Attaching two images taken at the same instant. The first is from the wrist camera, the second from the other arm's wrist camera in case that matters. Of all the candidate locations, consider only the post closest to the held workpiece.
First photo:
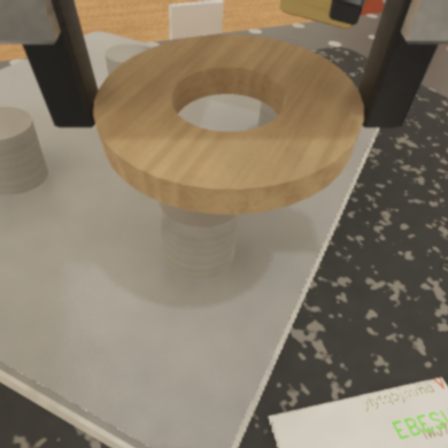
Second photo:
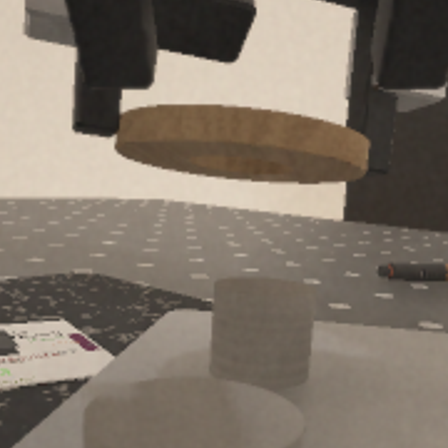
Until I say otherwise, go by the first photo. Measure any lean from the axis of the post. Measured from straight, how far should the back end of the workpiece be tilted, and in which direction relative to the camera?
7°, away from the camera

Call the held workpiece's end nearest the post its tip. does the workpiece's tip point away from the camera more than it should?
yes

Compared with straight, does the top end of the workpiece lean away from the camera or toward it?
toward

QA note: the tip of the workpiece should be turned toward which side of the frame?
Left

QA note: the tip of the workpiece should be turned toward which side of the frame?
Left

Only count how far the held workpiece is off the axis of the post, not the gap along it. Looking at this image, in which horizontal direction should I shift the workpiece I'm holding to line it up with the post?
To the left.

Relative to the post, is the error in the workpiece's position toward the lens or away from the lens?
Toward the lens

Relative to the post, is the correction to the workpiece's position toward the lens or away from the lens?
Away from the lens
